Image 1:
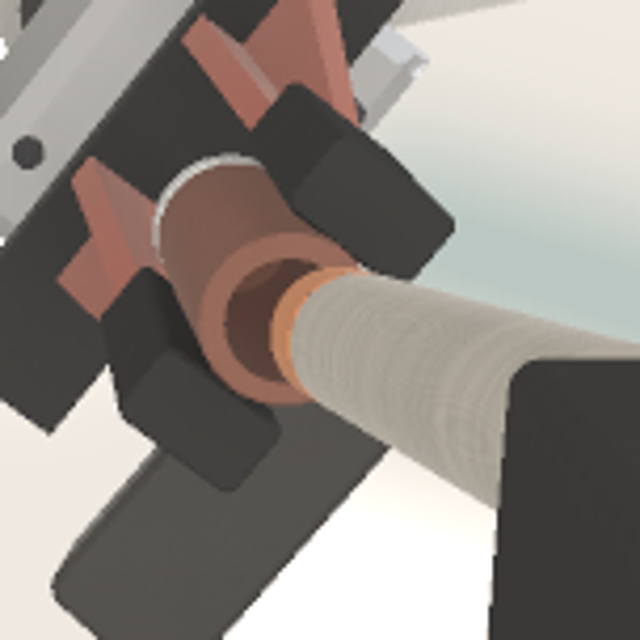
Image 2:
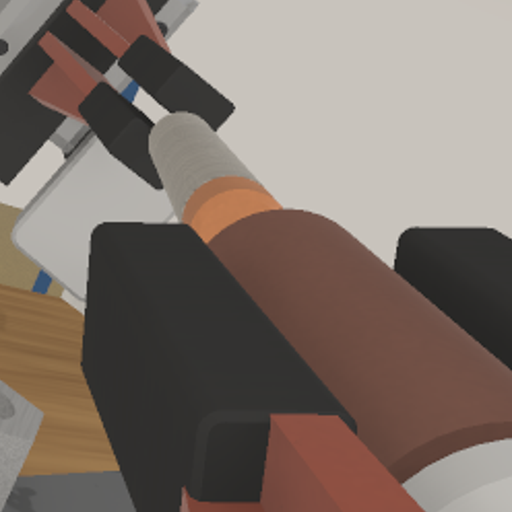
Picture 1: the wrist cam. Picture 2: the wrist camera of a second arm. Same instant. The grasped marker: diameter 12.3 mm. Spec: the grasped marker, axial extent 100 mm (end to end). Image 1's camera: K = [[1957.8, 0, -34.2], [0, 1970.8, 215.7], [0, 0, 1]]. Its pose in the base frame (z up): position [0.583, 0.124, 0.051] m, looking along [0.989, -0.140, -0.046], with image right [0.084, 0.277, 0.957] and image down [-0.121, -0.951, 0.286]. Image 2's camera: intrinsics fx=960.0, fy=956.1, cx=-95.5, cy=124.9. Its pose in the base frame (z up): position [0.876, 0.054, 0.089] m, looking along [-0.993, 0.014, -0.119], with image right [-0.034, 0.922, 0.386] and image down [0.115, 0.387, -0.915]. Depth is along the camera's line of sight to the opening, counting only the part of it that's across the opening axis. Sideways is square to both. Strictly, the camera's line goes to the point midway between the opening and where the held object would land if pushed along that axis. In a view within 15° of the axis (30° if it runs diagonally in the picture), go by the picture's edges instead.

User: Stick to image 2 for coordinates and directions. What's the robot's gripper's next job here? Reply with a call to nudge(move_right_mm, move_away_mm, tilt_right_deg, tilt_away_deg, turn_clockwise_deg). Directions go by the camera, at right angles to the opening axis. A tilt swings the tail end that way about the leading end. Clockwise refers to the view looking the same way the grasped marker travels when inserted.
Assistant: nudge(-1.0, -5.1, -3, -10, 0)
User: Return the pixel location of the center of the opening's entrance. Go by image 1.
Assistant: [288, 321]
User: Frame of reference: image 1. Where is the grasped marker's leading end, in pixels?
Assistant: [336, 333]
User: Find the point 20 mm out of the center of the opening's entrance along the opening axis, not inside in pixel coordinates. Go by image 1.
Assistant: [327, 380]
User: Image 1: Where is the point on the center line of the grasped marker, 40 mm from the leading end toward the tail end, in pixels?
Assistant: [461, 387]
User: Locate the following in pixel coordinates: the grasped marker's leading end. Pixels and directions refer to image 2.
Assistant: [242, 240]
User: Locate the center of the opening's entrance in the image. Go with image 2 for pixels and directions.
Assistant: [275, 294]
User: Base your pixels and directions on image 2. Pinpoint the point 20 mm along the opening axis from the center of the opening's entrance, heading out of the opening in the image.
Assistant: [216, 222]
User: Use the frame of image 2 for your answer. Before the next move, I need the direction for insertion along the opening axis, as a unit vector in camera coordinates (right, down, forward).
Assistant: [-0.02, 0.26, -0.97]
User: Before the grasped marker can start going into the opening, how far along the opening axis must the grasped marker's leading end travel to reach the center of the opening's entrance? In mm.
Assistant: 22.5 mm
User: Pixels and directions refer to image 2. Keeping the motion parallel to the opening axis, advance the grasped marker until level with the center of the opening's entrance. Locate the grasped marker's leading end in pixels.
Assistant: [314, 324]
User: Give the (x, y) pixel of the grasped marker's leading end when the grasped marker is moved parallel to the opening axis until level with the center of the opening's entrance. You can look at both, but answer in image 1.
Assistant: [291, 271]
